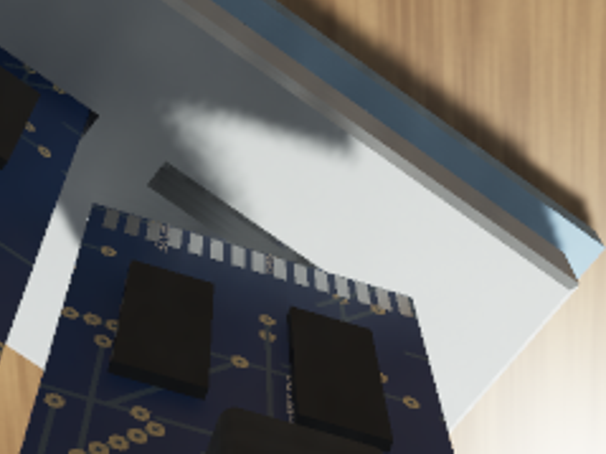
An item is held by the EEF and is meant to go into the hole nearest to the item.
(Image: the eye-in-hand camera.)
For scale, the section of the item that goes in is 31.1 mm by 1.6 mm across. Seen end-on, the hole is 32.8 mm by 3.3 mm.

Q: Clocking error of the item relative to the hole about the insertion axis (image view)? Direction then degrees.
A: CCW 19 deg
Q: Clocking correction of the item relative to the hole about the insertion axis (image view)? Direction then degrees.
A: CW 19 deg
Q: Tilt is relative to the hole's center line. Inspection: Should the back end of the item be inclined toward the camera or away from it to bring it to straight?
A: The back end should be inclined 2° away from the camera.
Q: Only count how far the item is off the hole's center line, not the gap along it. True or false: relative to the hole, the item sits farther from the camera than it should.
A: False
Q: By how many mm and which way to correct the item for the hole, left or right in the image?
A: 3.4 mm right
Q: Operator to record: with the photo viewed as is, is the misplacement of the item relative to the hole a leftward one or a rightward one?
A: Leftward
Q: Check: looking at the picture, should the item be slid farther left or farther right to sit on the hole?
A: Farther right
